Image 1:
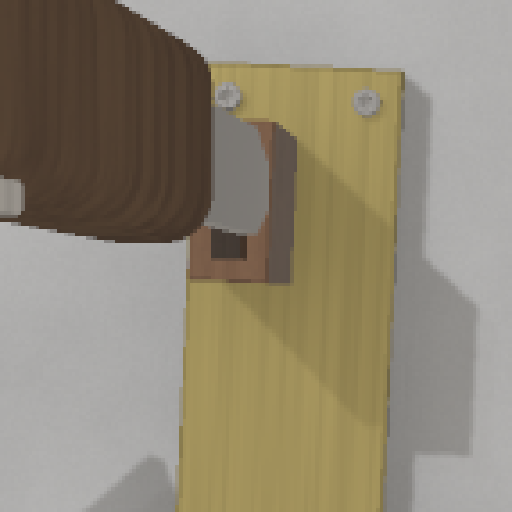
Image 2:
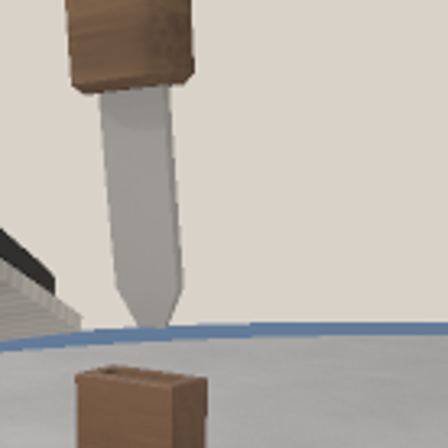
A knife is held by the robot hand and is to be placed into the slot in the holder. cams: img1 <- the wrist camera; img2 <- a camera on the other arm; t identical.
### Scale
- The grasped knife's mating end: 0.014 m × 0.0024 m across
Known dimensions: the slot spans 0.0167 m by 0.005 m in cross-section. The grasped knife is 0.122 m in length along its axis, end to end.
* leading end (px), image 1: [264, 187]
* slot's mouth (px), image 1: [231, 200]
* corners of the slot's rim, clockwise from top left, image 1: [216, 140], [251, 142], [246, 260], [210, 258]
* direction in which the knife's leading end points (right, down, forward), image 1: [0.17, 0.03, 0.99]
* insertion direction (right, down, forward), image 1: [0.03, -0.01, 1.00]
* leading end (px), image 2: [153, 327]
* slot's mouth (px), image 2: [140, 374]
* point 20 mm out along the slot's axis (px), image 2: [142, 270]
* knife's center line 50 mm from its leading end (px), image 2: [131, 69]
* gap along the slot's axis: 8 mm
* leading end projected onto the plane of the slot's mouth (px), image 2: [152, 369]
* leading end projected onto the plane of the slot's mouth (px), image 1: [272, 190]
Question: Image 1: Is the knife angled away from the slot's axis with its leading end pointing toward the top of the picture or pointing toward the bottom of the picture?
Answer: down
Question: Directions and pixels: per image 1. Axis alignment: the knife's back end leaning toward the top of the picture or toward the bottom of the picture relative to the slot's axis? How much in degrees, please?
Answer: up, 2.4°
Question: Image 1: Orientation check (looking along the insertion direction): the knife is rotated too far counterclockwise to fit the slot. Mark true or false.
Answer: True
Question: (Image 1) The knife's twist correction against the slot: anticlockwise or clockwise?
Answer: The twist correction is clockwise.
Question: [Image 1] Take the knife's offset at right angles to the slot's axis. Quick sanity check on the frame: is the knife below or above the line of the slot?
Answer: Above
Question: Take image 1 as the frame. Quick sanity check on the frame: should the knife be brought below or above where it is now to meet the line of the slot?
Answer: Below
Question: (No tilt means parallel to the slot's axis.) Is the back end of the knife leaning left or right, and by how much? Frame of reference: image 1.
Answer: Left, 7.8°
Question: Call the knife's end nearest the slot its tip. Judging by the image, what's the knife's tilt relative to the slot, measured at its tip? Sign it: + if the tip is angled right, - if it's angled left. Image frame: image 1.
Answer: 7.8°
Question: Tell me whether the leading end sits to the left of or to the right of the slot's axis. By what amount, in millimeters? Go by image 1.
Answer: right, 6 mm
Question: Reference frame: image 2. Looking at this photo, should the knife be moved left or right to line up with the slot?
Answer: It should be moved left.
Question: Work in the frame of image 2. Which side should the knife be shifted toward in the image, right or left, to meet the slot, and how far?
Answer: Left, 2 mm
